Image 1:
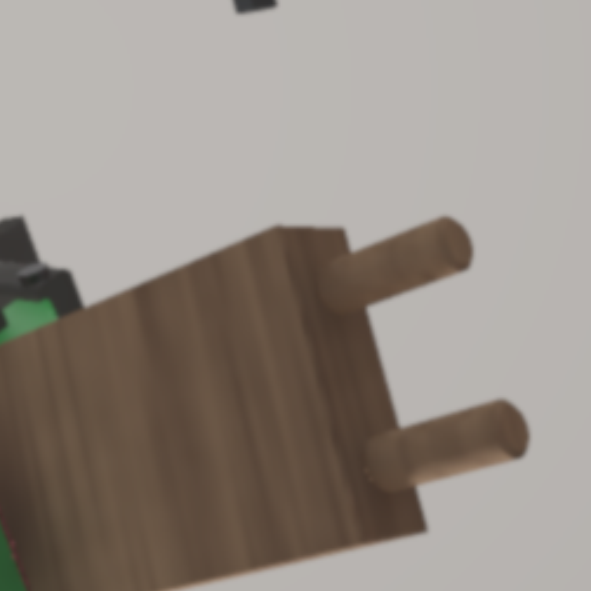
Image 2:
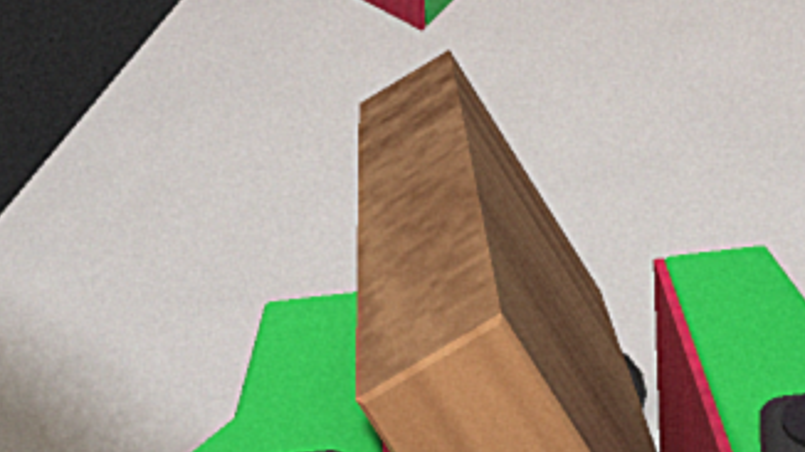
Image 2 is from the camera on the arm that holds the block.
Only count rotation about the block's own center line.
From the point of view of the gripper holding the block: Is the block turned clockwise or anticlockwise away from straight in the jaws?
Anticlockwise
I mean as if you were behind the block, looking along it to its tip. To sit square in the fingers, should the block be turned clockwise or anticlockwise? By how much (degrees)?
26° clockwise
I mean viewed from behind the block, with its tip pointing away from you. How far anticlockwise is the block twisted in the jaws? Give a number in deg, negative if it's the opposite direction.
+26
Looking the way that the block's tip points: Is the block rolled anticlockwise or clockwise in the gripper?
Anticlockwise
